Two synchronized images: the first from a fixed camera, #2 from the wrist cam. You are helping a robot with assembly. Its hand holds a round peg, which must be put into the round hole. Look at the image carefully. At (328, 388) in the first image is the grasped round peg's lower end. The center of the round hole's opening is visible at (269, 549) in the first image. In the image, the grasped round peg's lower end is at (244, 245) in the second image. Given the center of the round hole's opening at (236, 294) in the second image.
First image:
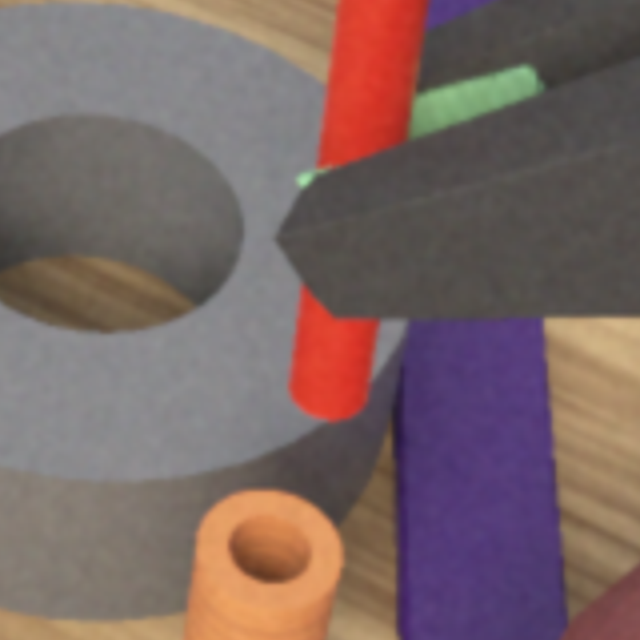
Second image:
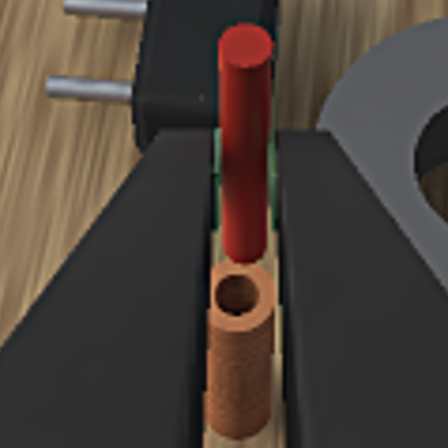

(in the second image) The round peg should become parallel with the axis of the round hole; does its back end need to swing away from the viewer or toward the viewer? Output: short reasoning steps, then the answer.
If it were straight, the round peg would be seen about 28° from end-on
It's seen about 29° from end-on
Its back end leans 29 - 28 = 1° away from the viewer, so its tip points toward the viewer
Answer: Toward
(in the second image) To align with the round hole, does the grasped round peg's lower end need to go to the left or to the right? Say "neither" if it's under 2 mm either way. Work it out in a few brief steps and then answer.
Tip at (244, 245), round hole at (236, 294)
Gap along the axis ≈ 18.9 mm
Pushed straight in, it lands at (244, 307)
Its miss has a component of 8.3 px to the right
Scale that way ≈ 6.96 px/mm
Offset = 8.3 / 6.96 = 1.2 mm
Answer: neither
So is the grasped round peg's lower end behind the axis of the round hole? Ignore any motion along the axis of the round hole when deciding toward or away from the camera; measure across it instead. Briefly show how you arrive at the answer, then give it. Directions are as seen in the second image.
The second image: tip at (244, 245), round hole at (236, 294)
The first image: tip at (328, 388), round hole at (269, 549)
Let g be the gap along the axis, d the offset away from the second image's camera, and s the offset to the right in the second image
s ≈ 1.2 mm
In the second image it looks 6.4 mm out along the axis: 0.43 g + 0.9 d - 0.01 s = 6.4
In the first image it looks 12.2 mm out along the axis: 0.61 g + 0.17 d + 0.77 s = 12.2
Solving: g = 19.0 mm, d = -2.0 mm
Answer: No
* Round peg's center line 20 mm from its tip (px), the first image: (355, 195)
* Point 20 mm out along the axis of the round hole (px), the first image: (300, 380)
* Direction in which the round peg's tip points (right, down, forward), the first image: [-0.03, 0.78, 0.62]
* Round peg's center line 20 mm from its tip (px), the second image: (245, 163)
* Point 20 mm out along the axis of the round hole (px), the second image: (235, 228)
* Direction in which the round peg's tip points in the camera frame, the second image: [-0.01, 0.65, 0.76]
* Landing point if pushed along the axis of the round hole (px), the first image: (298, 547)
